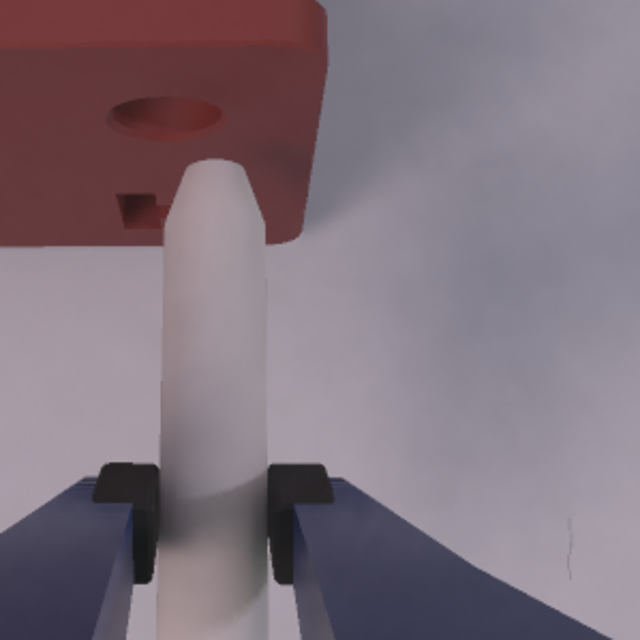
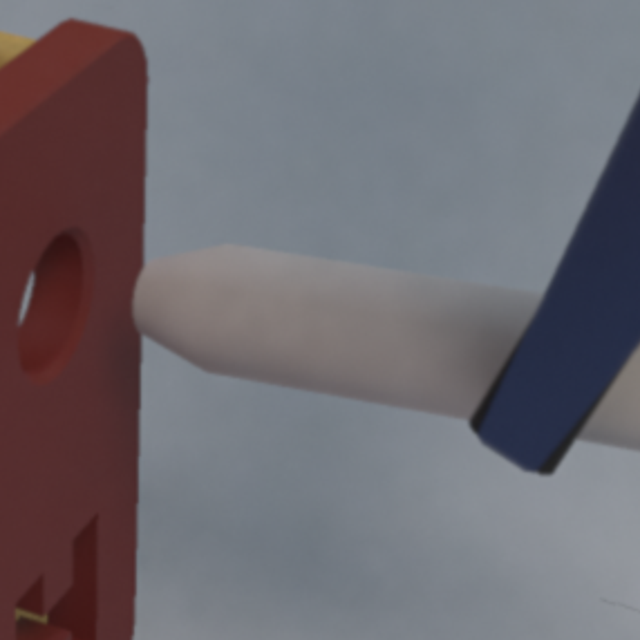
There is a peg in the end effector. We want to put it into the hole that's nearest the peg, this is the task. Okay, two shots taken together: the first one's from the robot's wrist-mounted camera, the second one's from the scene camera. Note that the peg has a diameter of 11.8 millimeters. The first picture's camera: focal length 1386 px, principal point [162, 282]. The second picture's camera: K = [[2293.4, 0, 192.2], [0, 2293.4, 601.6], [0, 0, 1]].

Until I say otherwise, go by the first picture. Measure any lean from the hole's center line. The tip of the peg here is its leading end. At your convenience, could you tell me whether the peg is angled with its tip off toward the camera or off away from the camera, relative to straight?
Away
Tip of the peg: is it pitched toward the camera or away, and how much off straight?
Away, 6°
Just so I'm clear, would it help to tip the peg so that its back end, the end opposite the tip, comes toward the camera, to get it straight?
No
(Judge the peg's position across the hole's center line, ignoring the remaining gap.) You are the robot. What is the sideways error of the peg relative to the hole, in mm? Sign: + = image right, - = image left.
+5.8 mm
